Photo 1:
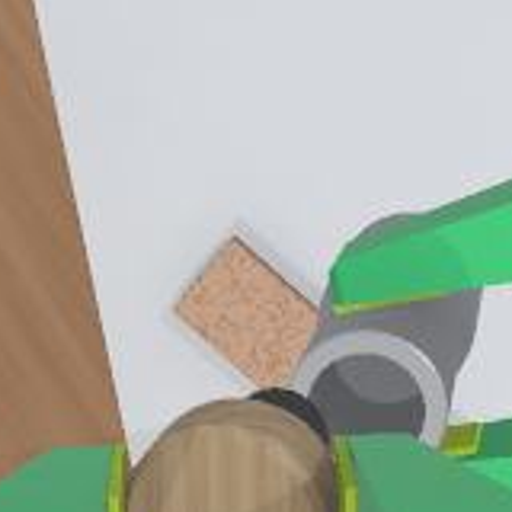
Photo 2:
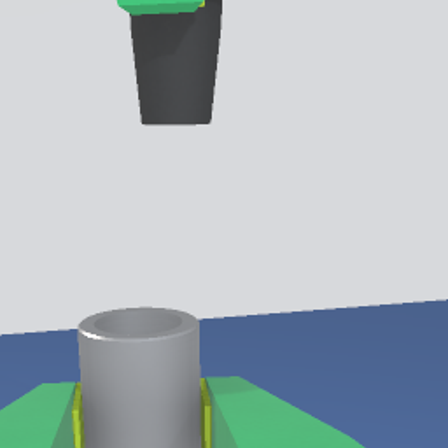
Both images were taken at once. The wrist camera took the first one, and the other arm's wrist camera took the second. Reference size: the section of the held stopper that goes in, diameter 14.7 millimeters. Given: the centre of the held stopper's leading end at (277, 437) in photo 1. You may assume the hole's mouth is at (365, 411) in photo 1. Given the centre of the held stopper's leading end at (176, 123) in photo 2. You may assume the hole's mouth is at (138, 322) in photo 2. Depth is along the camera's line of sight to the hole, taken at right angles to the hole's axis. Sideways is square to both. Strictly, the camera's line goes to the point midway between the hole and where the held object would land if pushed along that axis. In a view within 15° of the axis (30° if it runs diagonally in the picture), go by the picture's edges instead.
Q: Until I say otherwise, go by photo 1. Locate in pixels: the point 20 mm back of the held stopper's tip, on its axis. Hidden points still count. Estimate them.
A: (242, 495)
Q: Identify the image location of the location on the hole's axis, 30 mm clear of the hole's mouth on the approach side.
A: (338, 487)
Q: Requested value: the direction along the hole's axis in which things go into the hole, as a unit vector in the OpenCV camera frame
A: [0.16, -0.36, 0.92]
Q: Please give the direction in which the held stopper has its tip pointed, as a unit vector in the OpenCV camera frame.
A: [0.19, -0.35, 0.92]
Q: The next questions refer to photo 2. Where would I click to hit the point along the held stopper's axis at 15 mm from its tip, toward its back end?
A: (175, 25)
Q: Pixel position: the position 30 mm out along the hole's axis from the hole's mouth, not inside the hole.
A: (131, 143)
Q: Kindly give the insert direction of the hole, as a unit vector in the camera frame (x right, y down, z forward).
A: [0.03, 0.92, 0.39]
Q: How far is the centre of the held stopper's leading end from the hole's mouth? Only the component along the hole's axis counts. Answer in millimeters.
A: 32 mm
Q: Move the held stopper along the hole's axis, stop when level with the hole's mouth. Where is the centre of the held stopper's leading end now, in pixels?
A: (180, 313)
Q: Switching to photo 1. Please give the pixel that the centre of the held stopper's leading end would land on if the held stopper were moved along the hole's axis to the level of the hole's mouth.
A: (315, 361)
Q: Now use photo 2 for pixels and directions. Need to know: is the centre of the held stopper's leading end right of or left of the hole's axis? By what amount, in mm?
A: Right, 8 mm
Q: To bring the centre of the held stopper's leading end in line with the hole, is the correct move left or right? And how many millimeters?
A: Left, 8 mm
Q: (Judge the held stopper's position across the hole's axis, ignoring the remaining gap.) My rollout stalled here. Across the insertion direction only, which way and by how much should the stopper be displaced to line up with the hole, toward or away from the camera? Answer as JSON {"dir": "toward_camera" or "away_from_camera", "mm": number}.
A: {"dir": "toward_camera", "mm": 5}
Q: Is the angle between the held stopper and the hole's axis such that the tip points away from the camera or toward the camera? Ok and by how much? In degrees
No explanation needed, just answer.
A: Toward, 2°
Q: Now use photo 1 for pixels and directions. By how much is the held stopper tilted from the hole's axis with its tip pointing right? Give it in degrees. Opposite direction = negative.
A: +2
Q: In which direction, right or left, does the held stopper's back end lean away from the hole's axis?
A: Left
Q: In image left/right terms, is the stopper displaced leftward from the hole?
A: Yes
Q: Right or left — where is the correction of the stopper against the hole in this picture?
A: Right
